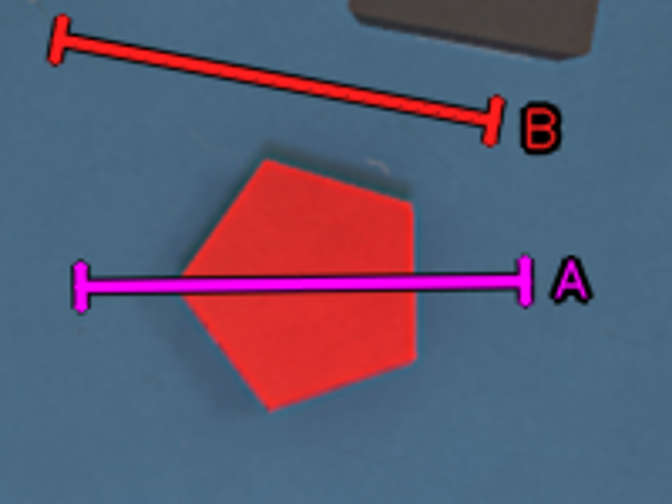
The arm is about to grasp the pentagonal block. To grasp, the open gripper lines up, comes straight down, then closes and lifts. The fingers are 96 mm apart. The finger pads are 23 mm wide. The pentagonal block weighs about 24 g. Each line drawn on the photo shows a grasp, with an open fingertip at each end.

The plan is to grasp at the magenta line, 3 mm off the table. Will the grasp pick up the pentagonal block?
Yes
